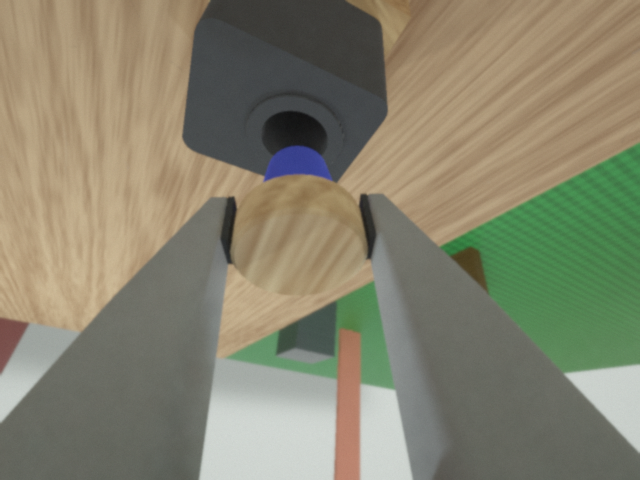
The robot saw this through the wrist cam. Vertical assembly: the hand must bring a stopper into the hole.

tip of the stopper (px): (297, 171)
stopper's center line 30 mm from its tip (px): (299, 239)
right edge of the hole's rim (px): (327, 145)
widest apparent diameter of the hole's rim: 68 px
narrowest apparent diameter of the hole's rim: 52 px
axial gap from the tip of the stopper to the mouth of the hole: 21.6 mm
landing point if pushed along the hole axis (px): (303, 128)
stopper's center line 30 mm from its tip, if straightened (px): (286, 249)

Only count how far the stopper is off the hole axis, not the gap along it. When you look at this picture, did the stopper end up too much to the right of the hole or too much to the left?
right

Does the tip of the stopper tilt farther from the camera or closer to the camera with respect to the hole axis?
farther

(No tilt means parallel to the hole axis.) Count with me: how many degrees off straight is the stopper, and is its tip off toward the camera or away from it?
10.7 degrees, away from the camera.

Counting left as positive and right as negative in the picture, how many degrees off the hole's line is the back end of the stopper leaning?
-5.7°

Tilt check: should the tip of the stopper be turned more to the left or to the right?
right

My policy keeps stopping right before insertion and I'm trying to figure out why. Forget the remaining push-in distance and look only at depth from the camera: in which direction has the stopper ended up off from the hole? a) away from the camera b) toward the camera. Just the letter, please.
b
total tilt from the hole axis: 12.1°
